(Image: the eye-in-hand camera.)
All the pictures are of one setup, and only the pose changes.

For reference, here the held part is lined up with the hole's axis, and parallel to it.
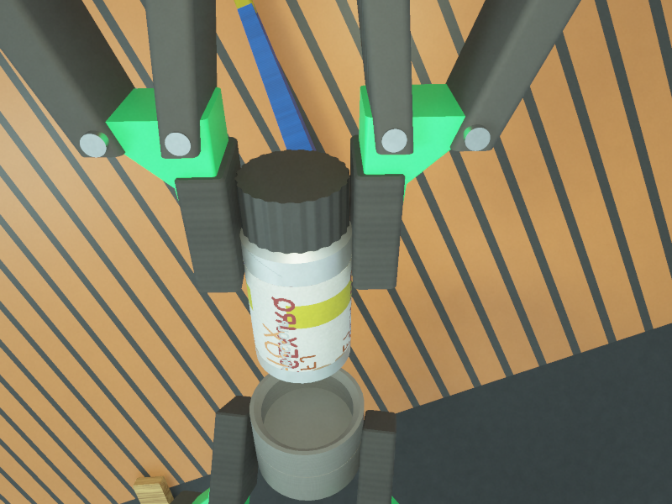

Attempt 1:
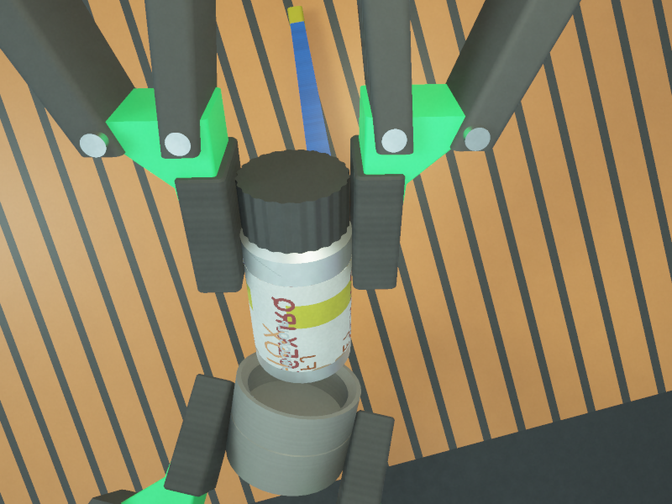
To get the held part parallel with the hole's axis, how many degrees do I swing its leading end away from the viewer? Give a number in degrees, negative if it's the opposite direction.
-18
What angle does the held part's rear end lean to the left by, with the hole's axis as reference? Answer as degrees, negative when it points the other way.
10
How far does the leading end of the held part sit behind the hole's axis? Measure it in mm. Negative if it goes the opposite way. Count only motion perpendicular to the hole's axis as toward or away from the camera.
2.5
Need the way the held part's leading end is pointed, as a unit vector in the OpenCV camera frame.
[0.01, 0.81, 0.59]

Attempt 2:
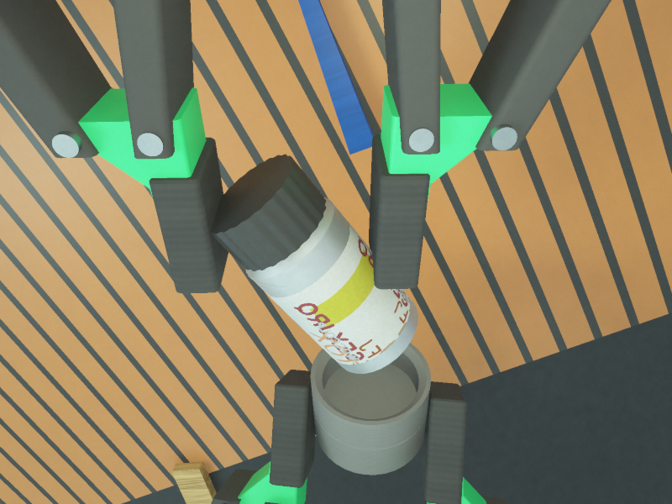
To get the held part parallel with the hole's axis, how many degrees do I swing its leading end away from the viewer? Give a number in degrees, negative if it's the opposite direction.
-3
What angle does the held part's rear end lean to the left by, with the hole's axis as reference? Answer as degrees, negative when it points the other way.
33
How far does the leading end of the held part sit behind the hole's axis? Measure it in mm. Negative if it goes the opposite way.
0.0
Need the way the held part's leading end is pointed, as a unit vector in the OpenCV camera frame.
[0.57, 0.66, 0.50]
